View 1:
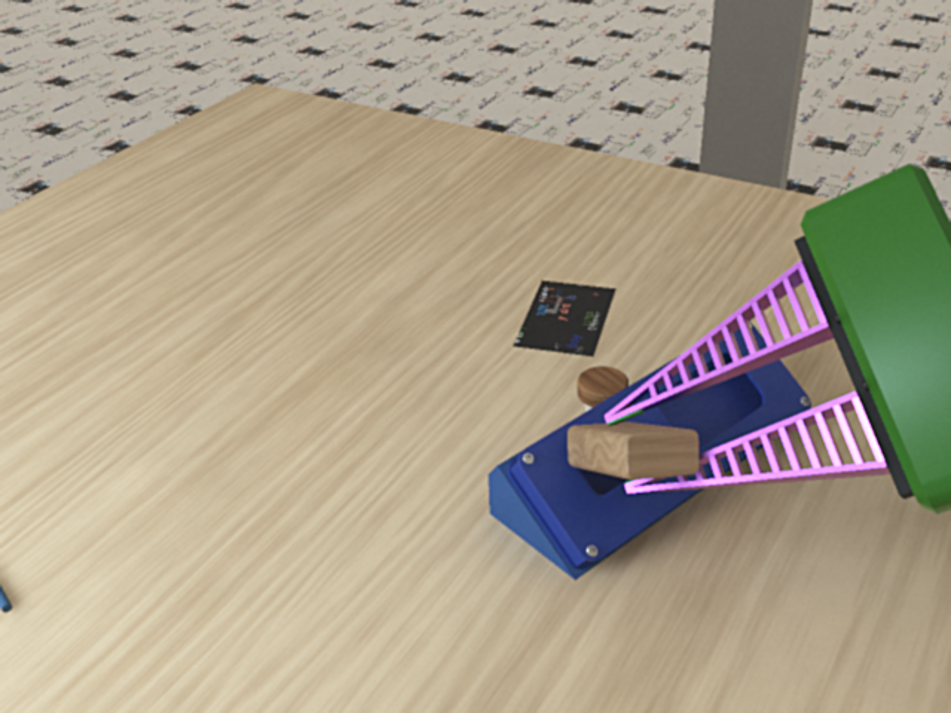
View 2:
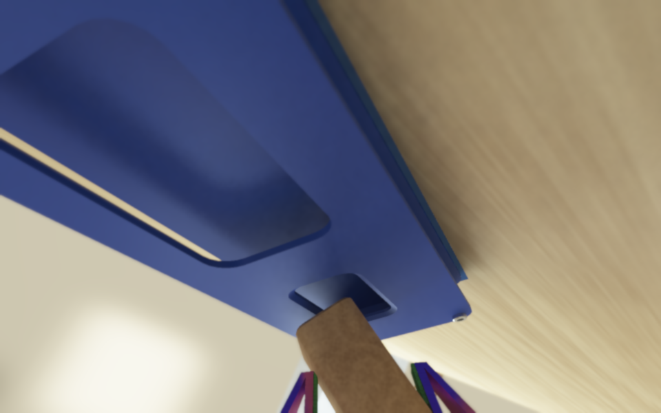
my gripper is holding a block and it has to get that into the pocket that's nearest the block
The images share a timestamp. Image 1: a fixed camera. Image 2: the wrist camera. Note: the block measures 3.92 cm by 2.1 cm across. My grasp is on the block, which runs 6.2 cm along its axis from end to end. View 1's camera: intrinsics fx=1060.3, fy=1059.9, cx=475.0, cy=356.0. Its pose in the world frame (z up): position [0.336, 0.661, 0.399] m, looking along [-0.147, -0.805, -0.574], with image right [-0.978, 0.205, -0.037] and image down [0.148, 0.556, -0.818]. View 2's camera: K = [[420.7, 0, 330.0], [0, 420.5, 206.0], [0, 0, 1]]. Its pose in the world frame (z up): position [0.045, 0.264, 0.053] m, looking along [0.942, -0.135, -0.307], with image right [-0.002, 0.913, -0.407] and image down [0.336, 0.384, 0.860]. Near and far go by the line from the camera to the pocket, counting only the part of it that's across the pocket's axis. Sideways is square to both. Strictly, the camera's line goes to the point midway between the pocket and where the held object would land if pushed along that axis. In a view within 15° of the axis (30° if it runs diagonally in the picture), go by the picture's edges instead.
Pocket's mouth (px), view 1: (615, 461)
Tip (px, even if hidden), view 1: (601, 444)
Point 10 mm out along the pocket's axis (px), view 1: (623, 454)
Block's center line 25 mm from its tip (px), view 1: (625, 448)
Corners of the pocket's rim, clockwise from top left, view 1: (575, 461), (629, 428), (653, 462), (600, 497)
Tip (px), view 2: (324, 328)
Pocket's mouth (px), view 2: (346, 303)
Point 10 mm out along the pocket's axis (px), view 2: (350, 332)
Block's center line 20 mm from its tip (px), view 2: (357, 379)
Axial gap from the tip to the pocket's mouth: 5.0 mm
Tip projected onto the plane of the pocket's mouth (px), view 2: (322, 315)
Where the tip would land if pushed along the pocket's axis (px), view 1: (597, 447)
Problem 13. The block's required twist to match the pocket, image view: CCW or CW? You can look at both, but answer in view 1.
CCW
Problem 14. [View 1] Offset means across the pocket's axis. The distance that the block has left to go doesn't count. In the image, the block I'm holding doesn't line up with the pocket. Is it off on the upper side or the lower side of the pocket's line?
upper
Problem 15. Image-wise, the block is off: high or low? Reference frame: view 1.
High
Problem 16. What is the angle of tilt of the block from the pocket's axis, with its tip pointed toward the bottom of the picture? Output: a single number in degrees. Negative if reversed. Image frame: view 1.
-21.5
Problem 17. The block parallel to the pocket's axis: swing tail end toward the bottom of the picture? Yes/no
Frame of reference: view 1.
No
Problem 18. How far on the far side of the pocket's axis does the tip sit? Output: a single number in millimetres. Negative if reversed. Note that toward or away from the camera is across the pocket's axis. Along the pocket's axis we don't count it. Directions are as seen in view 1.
-2.7
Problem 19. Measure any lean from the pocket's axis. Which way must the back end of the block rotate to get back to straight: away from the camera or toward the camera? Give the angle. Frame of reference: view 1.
Away from the camera, 15.8°
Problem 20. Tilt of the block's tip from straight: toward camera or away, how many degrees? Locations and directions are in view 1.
Away, 15.8°
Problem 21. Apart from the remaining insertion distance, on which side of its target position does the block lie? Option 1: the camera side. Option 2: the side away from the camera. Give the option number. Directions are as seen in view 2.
2
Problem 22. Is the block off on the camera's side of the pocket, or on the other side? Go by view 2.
the other side
